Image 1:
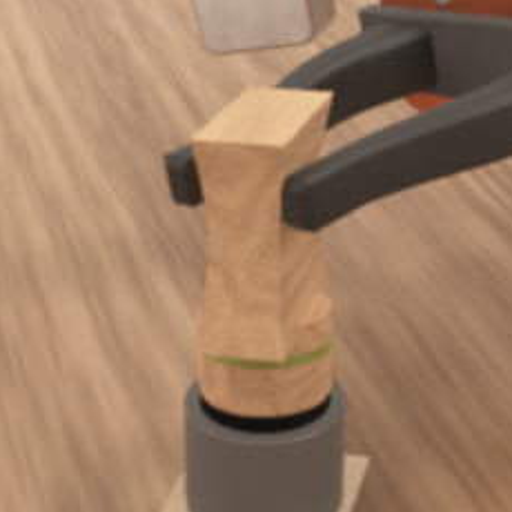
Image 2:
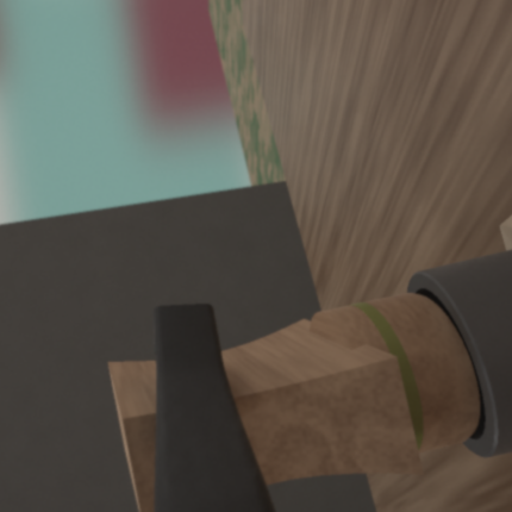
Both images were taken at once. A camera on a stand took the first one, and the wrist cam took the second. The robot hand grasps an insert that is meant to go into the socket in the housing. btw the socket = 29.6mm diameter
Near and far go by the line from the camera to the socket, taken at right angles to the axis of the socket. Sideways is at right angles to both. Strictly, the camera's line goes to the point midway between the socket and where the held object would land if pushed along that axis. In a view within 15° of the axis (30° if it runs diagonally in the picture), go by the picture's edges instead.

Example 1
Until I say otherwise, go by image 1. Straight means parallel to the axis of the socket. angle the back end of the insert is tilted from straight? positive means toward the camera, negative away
-8°

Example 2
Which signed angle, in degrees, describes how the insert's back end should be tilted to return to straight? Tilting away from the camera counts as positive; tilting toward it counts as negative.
-8°

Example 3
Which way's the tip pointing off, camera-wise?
Toward the camera.
